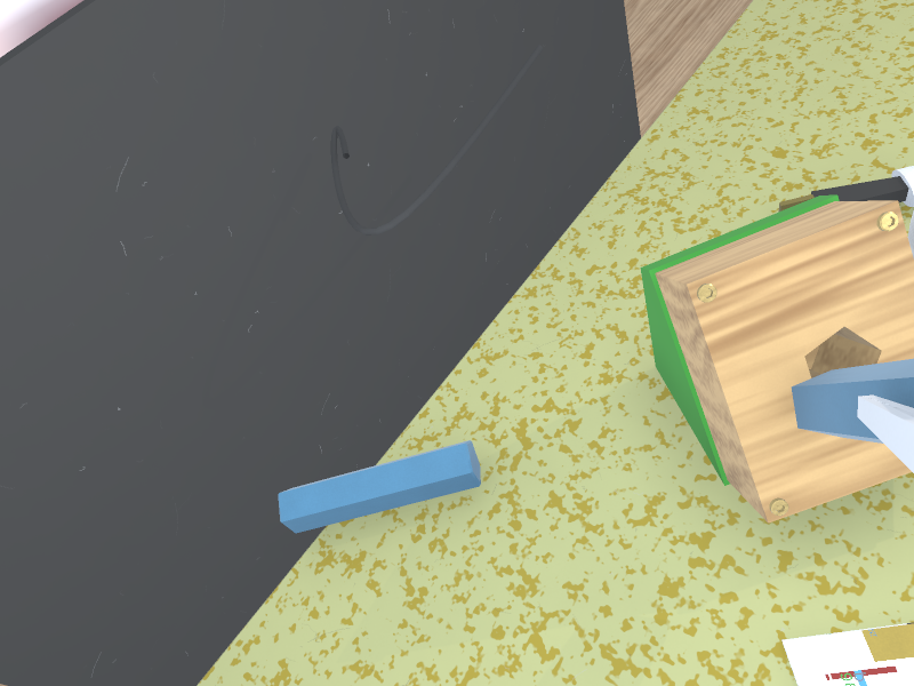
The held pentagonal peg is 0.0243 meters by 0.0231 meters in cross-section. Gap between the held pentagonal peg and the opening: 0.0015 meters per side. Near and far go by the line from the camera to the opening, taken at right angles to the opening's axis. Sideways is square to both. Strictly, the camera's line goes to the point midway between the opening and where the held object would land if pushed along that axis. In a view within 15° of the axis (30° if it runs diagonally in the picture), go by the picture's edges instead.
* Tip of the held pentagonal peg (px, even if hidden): [824, 404]
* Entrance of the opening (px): [842, 365]
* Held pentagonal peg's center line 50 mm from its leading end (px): [884, 405]
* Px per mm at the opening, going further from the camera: 2.6
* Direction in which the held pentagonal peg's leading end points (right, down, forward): [0.22, 0.09, 0.97]
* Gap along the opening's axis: 6 mm
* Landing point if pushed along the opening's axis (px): [815, 399]
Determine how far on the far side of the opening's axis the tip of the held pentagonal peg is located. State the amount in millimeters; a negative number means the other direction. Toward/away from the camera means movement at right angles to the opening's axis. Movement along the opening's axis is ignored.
-2
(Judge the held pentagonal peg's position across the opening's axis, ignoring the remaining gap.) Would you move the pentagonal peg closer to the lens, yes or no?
No
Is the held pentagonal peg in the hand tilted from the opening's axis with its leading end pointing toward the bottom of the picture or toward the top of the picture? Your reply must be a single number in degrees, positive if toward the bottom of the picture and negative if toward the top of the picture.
+10
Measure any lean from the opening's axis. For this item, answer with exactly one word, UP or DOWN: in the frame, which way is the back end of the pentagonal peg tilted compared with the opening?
UP
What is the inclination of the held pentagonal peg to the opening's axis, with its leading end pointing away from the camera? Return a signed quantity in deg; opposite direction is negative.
+18
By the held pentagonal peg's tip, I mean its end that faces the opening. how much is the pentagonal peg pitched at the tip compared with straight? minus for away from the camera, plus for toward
-18°
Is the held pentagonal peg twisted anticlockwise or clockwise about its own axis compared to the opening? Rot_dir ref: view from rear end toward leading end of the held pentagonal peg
Clockwise
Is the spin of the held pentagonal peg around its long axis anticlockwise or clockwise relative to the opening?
Clockwise
